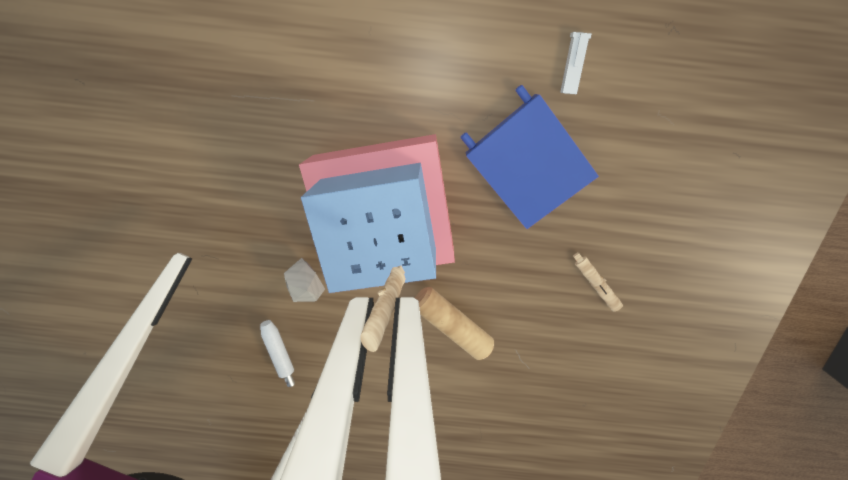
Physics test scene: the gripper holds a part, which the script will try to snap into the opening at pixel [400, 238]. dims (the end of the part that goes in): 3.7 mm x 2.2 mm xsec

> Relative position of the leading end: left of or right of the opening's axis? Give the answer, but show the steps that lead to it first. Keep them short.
Leading end at [400, 269], opening at [400, 238]
Gap along the axis ≈ 19.8 mm
Pushed straight in, it lands at [404, 249]
Its miss has a component of 5.6 px right
Scale that way ≈ 2.25 px/mm
Offset = 5.6 / 2.25 = 2.5 mm
=> right

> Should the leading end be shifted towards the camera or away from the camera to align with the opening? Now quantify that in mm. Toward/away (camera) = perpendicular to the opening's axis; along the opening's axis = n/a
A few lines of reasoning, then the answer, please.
Leading end at [400, 269], opening at [400, 238]
Gap along the axis ≈ 19.8 mm
Pushed straight in, it lands at [404, 249]
Its miss has a component of 10.5 px away from the camera
Scale that way ≈ 2.06 px/mm
Offset = 10.5 / 2.06 = 5.1 mm
=> towards, 5.1 mm

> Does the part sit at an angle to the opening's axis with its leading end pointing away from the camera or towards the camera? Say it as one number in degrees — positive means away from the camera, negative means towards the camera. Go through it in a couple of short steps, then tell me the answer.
Leading end at [400, 269]
30 mm back along its center line: [382, 310]
If it were straight, that would be at [393, 310]
The difference has a component of 2.7 px away from the camera
At about 2.55 px/mm, that's 2.7 / 2.55 = 1.1 mm
Its tail end leans asin(1.1 / 30) = 2° that way, so its leading end points towards the camera
=> -2
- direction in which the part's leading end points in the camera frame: [0.15, -0.39, 0.91]
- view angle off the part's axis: 30 deg
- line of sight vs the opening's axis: 23 deg
